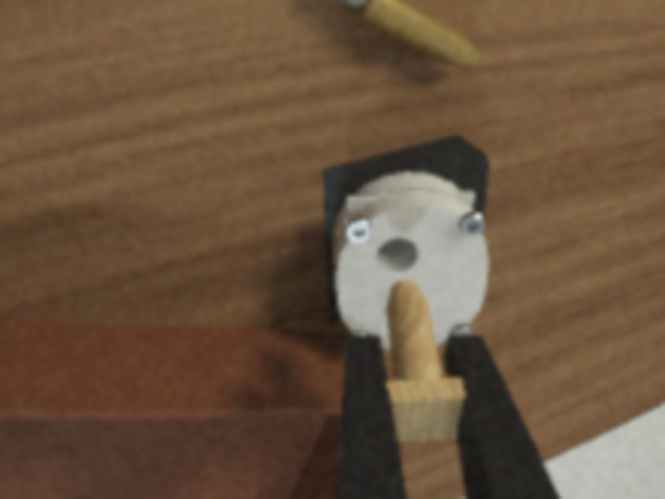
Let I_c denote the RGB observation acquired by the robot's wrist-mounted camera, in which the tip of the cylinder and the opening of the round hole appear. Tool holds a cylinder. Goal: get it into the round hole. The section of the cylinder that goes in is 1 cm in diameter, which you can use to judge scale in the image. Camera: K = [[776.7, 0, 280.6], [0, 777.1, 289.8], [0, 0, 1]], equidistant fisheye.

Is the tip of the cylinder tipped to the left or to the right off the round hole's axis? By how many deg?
Right, 2°
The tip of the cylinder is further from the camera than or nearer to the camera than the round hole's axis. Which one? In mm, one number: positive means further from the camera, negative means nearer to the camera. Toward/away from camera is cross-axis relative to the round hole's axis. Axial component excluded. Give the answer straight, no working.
0.0
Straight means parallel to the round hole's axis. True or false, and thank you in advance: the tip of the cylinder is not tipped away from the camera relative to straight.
True
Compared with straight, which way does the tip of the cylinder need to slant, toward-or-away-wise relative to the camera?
Away from the camera
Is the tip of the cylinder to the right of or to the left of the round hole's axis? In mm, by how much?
Left, 0.1 mm
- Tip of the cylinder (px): (404, 290)
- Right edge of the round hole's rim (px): (418, 251)
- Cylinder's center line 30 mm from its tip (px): (419, 390)
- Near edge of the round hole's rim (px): (393, 238)
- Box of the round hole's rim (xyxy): [376, 237, 418, 272]
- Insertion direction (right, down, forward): [0.00, -0.62, 0.79]
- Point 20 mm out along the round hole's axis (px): (407, 306)
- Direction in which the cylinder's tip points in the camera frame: [0.00, -0.70, 0.72]
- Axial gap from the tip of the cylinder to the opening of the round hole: 13.9 mm
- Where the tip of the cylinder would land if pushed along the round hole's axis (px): (397, 255)
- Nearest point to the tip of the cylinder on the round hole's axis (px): (404, 289)
